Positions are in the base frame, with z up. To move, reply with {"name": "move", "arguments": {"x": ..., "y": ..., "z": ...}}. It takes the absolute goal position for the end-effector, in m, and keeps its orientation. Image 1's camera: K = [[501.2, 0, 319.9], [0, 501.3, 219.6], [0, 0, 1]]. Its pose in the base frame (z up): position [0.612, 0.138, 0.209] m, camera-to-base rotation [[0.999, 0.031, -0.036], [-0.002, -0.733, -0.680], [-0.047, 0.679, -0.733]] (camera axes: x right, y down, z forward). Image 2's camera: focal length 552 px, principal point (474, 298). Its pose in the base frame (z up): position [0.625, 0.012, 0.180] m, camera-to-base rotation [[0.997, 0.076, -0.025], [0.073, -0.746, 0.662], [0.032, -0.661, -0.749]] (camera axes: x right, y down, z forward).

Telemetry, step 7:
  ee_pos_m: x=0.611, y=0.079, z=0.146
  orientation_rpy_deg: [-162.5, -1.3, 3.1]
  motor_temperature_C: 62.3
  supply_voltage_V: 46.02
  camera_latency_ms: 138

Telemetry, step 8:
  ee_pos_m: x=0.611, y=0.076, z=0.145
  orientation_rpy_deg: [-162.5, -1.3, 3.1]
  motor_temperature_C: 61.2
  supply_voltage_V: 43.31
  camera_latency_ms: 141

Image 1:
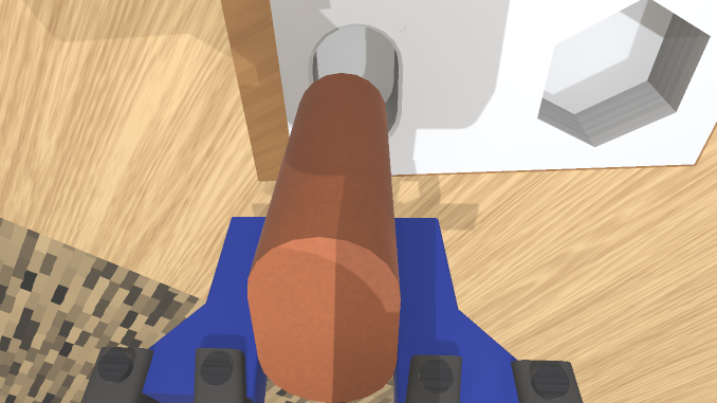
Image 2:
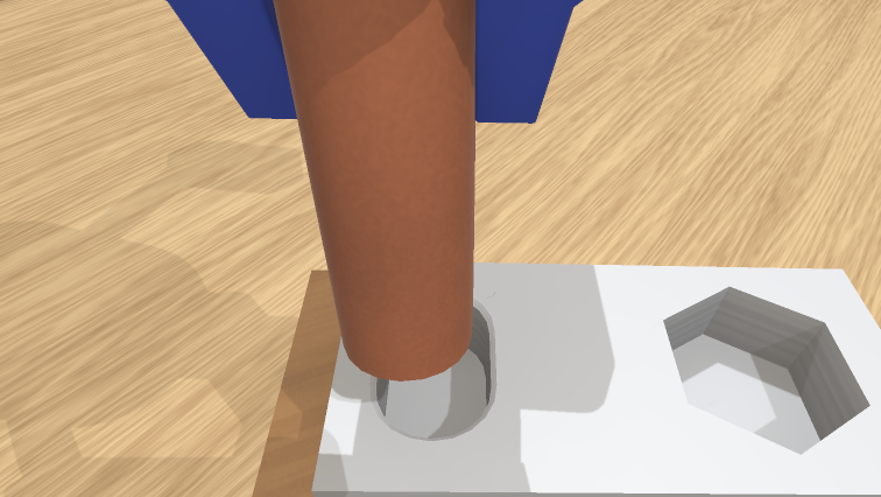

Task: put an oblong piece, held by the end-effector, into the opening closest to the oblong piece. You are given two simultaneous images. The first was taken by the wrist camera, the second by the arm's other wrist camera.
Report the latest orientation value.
[-162.5, -1.3, 3.1]
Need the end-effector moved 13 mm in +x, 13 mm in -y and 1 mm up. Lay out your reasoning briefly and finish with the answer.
Now at x=0.611, y=0.076, z=0.145
Move by x=0.013, y=-0.013, z=0.001
x: 0.611 + 0.013 = 0.624
y: 0.076 - 0.013 = 0.063
z: 0.145 + 0.001 = 0.146
So: {"name": "move", "arguments": {"x": 0.624, "y": 0.063, "z": 0.146}}
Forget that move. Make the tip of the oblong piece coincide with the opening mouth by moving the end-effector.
{"name": "move", "arguments": {"x": 0.614, "y": 0.079, "z": 0.127}}
